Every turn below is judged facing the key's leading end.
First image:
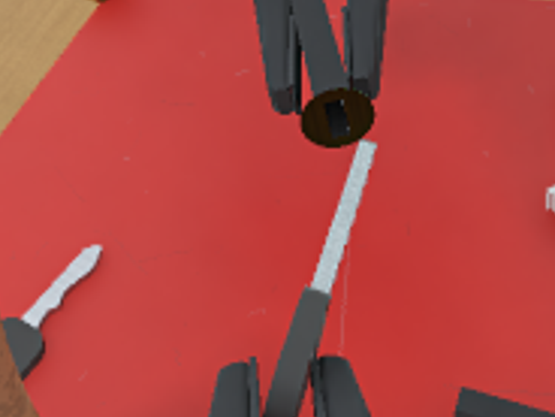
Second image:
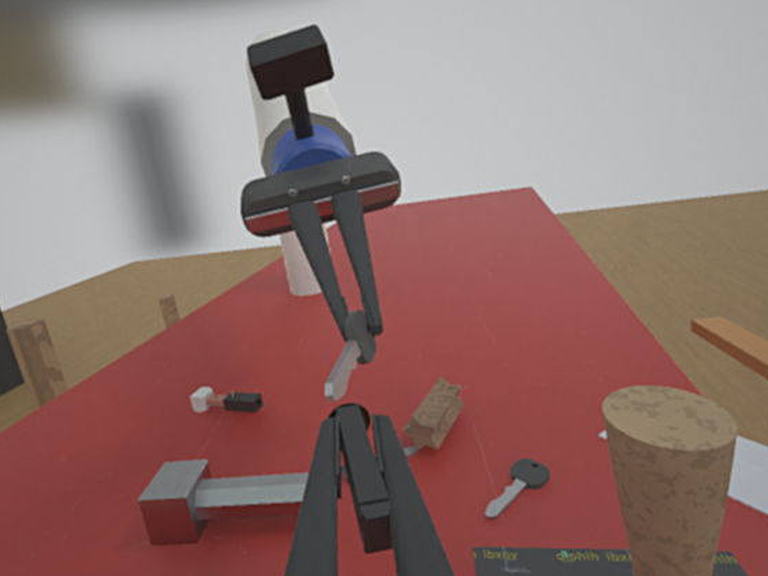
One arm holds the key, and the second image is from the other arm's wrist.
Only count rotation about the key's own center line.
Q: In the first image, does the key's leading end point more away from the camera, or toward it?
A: Away

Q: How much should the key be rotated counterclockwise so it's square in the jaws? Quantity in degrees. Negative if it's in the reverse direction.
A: -9
